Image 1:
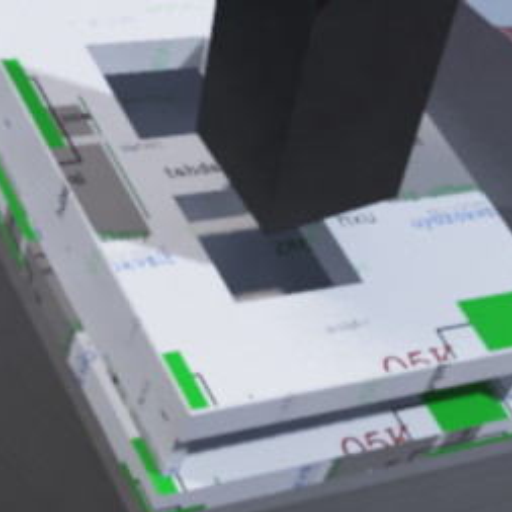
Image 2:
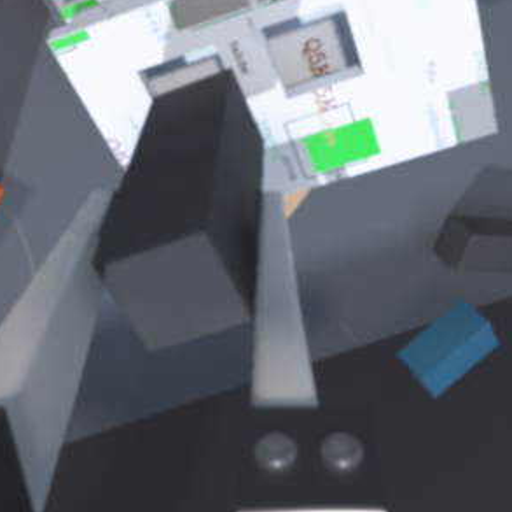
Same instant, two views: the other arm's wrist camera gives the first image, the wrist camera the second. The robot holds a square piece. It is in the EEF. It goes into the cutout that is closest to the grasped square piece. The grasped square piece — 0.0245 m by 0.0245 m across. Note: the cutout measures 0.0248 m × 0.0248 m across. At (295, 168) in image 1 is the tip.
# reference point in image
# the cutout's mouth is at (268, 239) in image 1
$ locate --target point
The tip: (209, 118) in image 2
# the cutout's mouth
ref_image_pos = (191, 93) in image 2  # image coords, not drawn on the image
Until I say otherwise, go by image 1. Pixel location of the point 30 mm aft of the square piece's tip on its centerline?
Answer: (330, 13)
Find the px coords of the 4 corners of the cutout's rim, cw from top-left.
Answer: (172, 195), (298, 179), (364, 282), (235, 304)
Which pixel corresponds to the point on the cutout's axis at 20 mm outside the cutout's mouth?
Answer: (304, 144)
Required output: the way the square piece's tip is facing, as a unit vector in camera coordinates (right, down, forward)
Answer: [-0.13, 0.49, 0.86]
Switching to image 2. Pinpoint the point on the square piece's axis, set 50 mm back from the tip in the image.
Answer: (192, 208)
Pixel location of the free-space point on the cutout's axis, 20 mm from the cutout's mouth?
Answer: (188, 130)
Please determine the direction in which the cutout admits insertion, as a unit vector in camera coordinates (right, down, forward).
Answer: [-0.05, -0.64, 0.77]
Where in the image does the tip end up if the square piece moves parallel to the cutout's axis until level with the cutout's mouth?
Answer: (210, 99)
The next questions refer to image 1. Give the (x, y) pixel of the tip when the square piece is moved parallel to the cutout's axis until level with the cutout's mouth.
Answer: (276, 217)
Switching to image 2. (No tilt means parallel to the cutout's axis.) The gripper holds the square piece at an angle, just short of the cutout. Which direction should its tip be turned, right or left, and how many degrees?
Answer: Left, 4 degrees
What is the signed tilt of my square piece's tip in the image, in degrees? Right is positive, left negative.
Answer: 4°
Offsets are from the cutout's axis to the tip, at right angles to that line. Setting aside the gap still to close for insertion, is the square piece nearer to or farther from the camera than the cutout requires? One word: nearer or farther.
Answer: farther
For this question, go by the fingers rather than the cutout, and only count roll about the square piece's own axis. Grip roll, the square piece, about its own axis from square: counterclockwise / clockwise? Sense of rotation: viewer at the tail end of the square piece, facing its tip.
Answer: Counterclockwise
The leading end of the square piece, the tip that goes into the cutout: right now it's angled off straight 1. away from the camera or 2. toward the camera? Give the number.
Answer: 1
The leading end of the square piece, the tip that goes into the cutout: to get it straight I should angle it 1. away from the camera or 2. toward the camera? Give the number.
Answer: 2
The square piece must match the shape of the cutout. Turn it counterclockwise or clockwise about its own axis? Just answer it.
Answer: Clockwise
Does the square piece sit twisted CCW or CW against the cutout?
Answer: It sits twisted 3° CCW.
